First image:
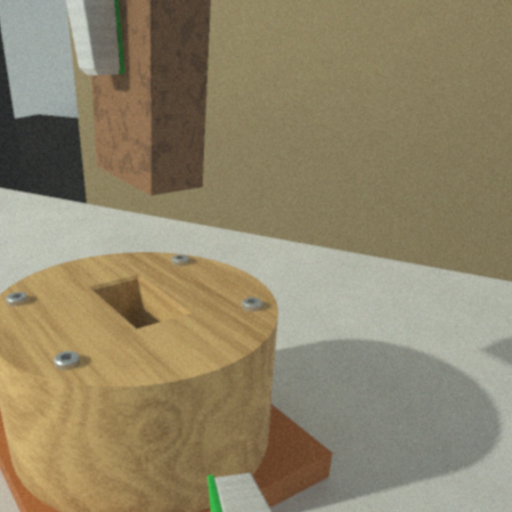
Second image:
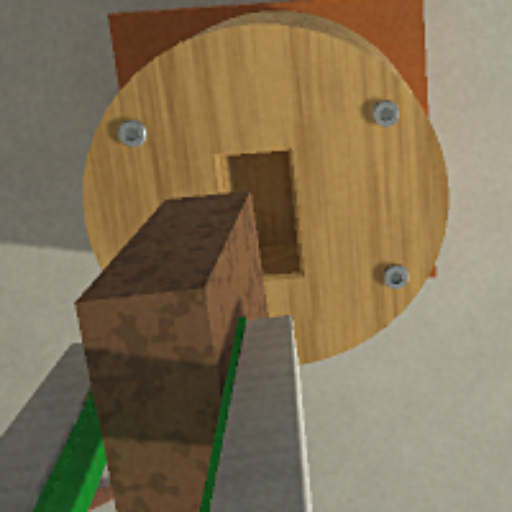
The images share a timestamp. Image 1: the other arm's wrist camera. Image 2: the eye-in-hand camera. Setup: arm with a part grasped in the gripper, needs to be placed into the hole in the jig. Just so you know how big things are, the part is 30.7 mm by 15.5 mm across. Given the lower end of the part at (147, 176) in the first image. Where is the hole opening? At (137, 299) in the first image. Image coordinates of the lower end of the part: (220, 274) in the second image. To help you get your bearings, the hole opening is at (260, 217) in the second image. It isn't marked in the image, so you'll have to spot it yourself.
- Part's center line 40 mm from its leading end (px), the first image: (145, 5)
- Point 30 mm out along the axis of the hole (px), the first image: (131, 203)
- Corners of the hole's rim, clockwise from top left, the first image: (92, 287), (137, 276), (186, 312), (137, 326)
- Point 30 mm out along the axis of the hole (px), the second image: (245, 271)
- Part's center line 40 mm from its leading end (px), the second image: (164, 399)
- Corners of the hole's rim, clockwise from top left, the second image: (218, 157), (288, 151), (300, 274), (233, 280)
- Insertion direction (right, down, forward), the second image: [-0.08, -0.23, 0.97]
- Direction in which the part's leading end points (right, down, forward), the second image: [-0.06, -0.19, 0.98]
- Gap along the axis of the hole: 37.7 mm
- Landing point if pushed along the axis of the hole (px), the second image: (244, 204)
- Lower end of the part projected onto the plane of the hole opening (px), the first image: (152, 300)
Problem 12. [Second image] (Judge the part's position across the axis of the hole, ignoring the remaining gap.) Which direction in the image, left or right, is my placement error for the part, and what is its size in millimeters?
Left, 4.5 mm
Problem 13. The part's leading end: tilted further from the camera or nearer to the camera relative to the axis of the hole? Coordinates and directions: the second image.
Further
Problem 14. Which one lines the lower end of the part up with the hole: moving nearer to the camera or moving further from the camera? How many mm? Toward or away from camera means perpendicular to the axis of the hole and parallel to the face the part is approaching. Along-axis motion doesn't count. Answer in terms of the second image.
Further, 1.9 mm
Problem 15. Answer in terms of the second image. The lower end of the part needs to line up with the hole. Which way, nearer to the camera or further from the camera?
Further
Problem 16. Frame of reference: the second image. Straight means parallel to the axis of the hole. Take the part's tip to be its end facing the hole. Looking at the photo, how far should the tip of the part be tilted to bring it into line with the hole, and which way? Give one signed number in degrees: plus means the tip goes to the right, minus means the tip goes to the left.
-2°
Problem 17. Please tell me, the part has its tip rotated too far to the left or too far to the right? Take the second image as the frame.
Too far to the right.
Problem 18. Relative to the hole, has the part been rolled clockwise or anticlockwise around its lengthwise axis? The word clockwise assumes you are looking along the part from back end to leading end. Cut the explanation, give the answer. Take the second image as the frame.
Anticlockwise
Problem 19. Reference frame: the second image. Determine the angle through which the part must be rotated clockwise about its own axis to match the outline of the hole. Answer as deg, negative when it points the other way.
2
